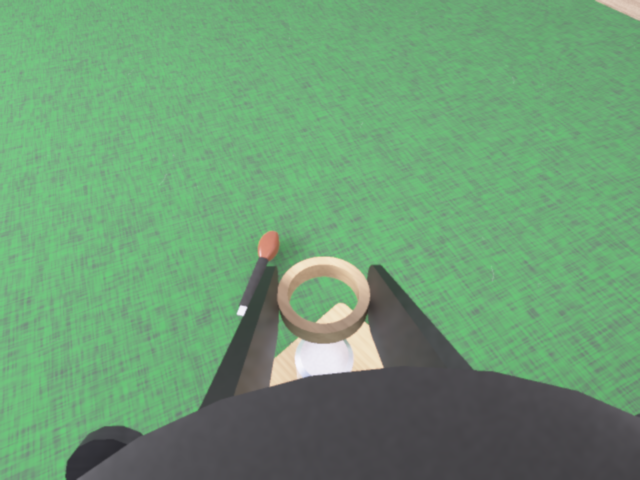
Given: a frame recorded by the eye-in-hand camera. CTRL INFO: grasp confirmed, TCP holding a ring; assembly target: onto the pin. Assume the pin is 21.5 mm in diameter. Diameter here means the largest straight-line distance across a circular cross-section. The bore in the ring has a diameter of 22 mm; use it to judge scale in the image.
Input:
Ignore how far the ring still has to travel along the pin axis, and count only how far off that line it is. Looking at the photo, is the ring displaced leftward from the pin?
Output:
Yes
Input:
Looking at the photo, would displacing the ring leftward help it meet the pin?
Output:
No
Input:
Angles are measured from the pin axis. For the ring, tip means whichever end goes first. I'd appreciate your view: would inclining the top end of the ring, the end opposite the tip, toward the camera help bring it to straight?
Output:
Yes
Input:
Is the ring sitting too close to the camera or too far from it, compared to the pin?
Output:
Too far
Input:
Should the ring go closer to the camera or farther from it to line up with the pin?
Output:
Closer
